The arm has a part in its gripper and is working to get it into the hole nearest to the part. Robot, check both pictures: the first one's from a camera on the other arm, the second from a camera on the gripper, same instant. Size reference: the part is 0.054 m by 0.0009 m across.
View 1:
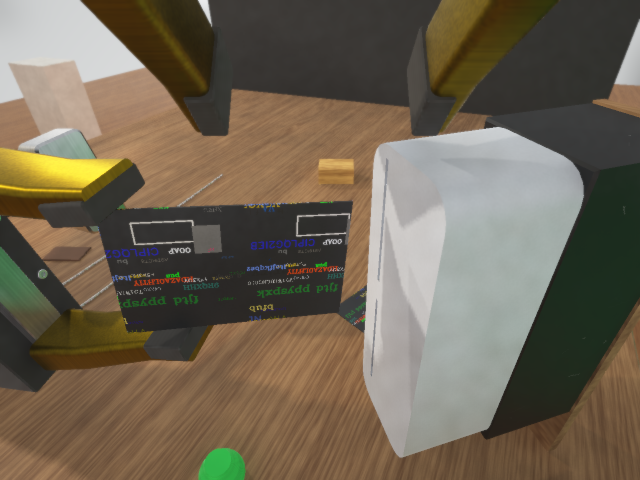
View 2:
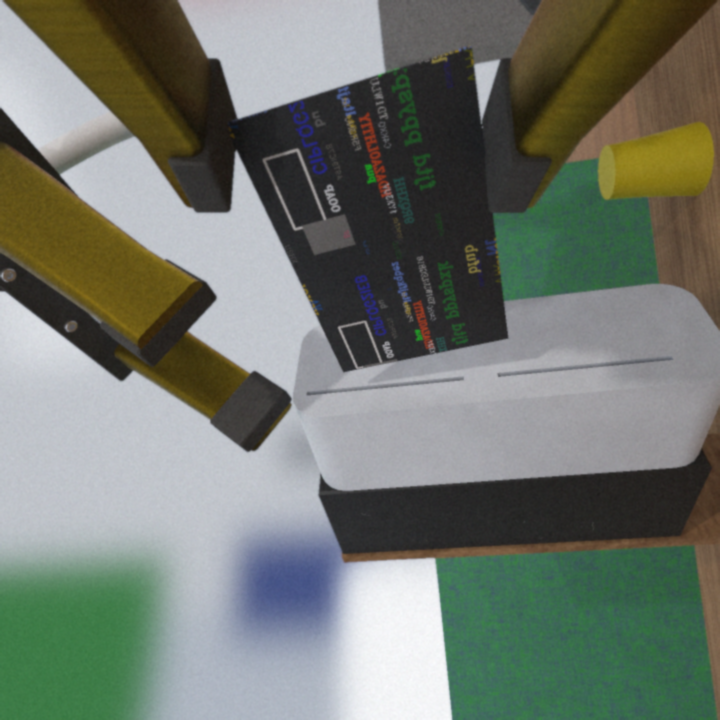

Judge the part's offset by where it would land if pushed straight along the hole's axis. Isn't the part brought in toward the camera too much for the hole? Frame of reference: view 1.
No
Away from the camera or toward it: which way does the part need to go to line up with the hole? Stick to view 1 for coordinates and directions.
toward
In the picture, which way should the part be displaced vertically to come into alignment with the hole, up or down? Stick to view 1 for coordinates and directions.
Up
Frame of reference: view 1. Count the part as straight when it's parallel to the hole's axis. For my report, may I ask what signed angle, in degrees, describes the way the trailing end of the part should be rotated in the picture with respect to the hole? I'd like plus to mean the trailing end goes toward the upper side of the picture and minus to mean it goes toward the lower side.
-7°
